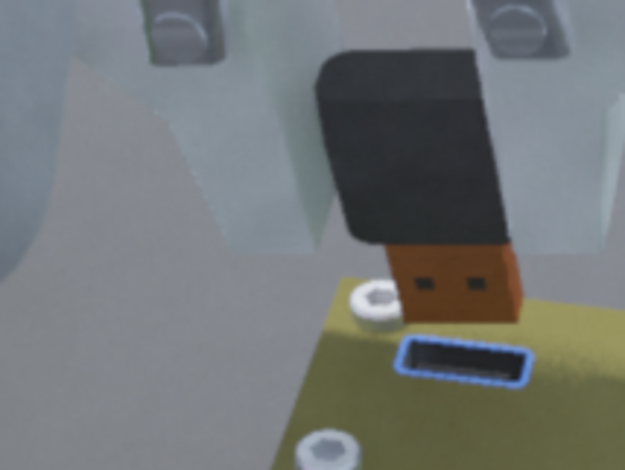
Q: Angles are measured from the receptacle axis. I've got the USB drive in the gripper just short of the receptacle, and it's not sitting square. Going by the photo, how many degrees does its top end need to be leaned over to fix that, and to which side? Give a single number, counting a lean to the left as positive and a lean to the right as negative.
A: -9.6°
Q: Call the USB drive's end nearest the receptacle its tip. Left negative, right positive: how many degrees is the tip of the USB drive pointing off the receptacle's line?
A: 9.6°
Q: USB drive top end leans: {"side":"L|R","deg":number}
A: {"side":"L","deg":9.6}
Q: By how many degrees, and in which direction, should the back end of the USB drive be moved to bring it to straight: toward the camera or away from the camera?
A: 5.3°, away from the camera
